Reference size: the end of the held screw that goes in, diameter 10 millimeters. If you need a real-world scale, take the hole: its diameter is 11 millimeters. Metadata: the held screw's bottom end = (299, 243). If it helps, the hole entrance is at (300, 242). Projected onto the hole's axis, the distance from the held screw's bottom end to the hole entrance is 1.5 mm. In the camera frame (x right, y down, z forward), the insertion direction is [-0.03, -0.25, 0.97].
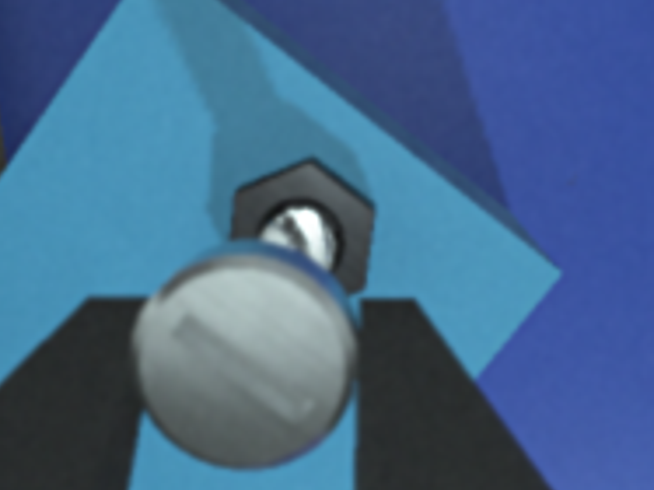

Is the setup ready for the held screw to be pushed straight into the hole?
Yes. It's lined up and straight, so push it straight in.
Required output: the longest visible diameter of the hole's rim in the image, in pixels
78 px
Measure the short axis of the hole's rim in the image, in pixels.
76 px
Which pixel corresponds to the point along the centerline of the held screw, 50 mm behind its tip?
(259, 332)
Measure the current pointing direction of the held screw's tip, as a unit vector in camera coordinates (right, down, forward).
[-0.03, -0.25, 0.97]
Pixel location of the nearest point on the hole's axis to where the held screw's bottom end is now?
(299, 243)
